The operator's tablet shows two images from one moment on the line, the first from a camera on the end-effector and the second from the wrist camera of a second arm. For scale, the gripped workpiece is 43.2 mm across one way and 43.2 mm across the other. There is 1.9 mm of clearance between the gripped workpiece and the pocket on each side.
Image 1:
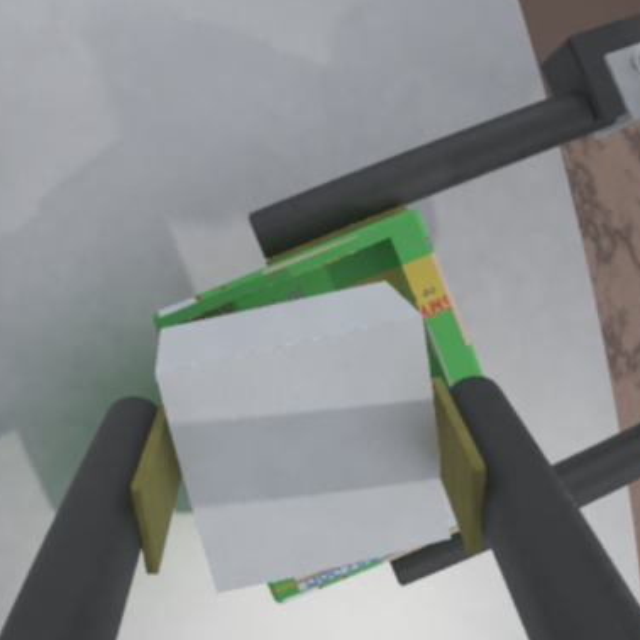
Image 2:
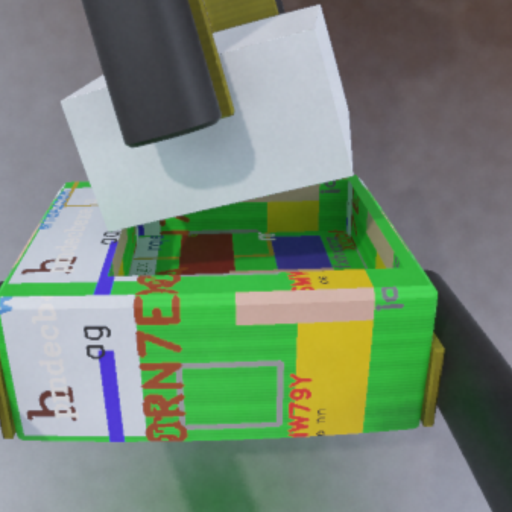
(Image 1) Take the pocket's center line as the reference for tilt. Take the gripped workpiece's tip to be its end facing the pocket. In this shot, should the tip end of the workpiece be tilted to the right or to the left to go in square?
It should be tilted to the right.
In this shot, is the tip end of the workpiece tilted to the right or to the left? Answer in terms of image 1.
It's tilted to the left.
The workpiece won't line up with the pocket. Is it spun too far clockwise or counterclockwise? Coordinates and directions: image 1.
It's spun 10° too far clockwise.
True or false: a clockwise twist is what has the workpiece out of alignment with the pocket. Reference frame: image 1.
True
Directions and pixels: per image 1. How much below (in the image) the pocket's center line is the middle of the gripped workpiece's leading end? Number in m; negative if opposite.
0.0038
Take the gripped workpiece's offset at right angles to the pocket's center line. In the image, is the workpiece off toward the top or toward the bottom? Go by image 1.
Bottom
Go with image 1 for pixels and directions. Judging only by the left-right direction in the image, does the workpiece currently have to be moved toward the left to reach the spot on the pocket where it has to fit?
No
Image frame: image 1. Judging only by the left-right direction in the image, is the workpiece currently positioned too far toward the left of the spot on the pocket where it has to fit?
Yes
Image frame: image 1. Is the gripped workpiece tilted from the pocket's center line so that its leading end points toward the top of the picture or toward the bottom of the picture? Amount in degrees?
up, 15 degrees
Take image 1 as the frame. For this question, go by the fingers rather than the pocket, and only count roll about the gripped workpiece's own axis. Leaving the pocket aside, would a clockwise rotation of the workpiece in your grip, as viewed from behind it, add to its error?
No
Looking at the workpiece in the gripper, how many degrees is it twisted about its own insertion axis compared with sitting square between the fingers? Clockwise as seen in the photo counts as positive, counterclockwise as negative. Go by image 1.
-7°
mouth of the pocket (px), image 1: (328, 385)
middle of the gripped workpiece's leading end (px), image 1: (295, 409)
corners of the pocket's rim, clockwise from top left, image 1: (179, 322), (390, 236), (471, 443), (267, 529)
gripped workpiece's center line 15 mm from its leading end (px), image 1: (306, 441)
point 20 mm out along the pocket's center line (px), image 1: (338, 396)
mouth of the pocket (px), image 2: (248, 219)
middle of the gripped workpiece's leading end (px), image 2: (242, 164)
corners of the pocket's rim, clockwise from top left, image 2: (135, 184), (348, 179), (403, 267), (107, 276)
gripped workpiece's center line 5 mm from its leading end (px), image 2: (234, 140)
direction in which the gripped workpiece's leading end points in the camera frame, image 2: [0.28, 0.89, 0.35]
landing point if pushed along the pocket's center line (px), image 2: (242, 205)
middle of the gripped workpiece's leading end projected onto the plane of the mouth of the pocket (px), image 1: (293, 403)
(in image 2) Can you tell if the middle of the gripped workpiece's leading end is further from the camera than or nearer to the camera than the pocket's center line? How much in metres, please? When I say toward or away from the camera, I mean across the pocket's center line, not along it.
further, 0.0081 m
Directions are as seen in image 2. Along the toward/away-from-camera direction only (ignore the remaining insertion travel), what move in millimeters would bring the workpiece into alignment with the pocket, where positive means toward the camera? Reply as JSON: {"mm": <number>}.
{"mm": 8.1}
